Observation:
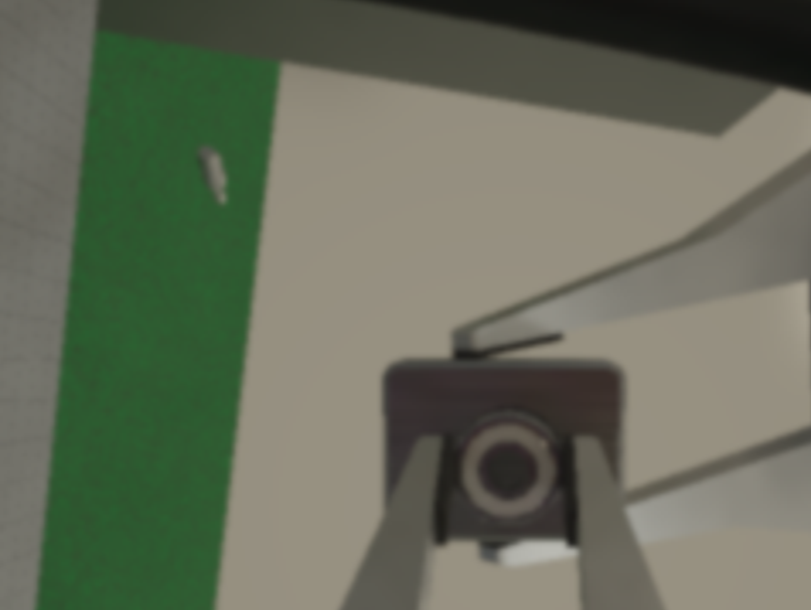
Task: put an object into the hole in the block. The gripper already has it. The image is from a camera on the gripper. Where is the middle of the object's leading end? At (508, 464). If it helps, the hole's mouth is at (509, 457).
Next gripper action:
It's lined up and straight, so guide it straight in.
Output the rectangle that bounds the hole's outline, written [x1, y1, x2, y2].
[458, 405, 561, 508]
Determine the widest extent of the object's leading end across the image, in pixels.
106 px
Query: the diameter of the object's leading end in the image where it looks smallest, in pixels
104 px
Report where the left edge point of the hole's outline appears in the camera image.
(458, 457)
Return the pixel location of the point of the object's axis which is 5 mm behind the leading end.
(508, 468)
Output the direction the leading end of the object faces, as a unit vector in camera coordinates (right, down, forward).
[0.01, -0.17, 0.99]
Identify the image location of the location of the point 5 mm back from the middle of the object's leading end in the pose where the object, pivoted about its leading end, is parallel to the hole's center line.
(508, 468)
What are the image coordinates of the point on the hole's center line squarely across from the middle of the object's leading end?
(508, 464)
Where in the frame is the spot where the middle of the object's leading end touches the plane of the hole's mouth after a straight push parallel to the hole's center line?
(509, 457)
